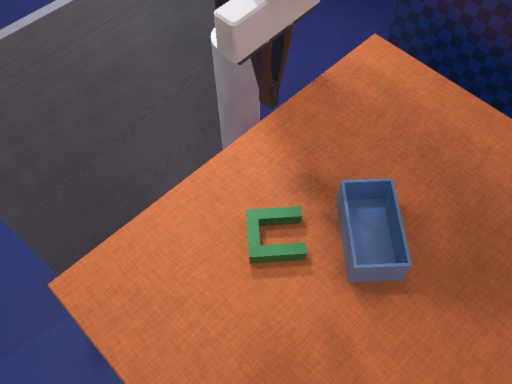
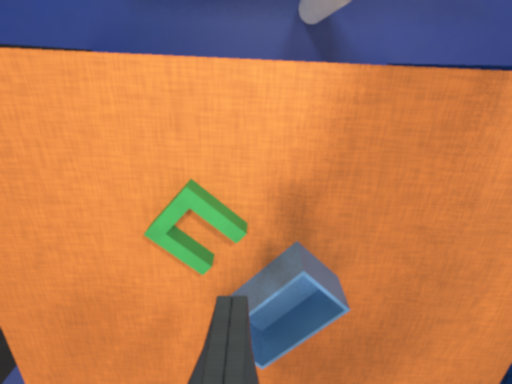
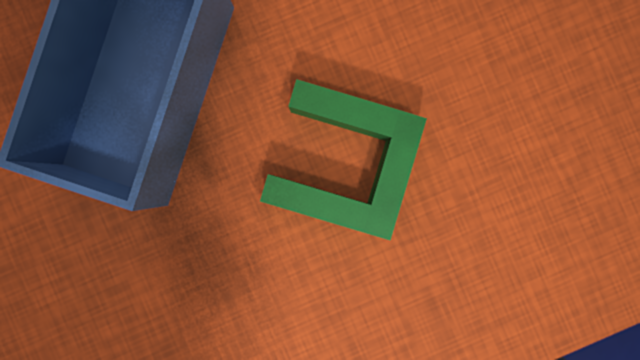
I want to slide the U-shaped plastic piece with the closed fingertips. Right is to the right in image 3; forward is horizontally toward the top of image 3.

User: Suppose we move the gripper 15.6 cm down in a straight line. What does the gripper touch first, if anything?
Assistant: Nothing
